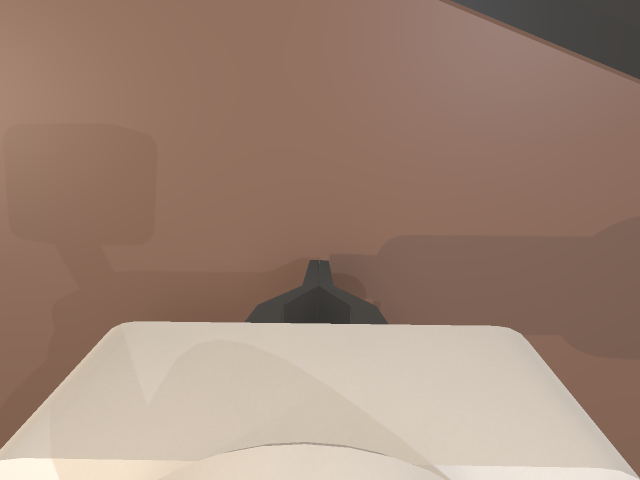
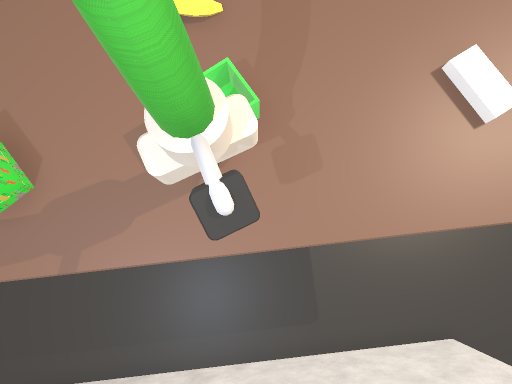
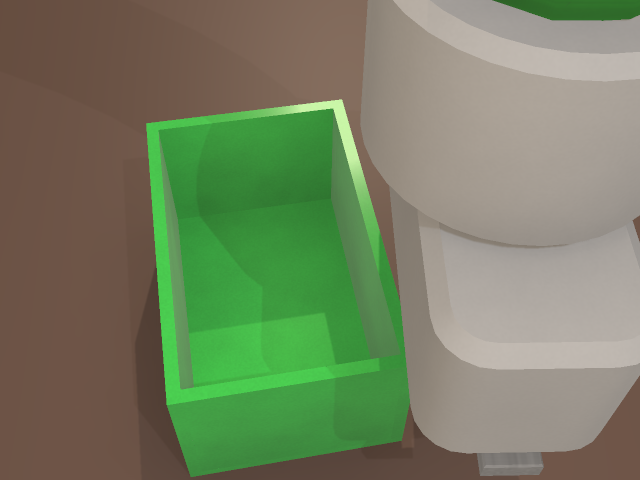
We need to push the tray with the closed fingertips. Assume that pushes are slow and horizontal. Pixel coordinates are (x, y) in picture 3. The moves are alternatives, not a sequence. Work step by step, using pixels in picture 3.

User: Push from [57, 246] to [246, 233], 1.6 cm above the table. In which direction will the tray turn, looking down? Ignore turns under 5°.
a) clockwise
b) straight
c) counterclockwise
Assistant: Center of mass: [271, 286]
Looking along the push, its line passes 2.8 cm left of the center of mass.
Pushing on the left turns it clockwise.
Answer: a

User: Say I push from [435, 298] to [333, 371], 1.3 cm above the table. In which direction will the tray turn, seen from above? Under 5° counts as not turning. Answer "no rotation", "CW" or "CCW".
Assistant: Center of mass: [271, 286]
Looking along the push, its line passes 3.6 cm left of the center of mass.
Pushing on the left turns it clockwise.
Answer: CW

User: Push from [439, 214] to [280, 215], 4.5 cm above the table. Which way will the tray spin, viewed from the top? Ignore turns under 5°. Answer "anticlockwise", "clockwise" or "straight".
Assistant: Center of mass: [271, 286]
Looking along the push, its line passes 1.3 cm right of the center of mass.
Pushing on the right turns it counterclockwise.
Answer: anticlockwise
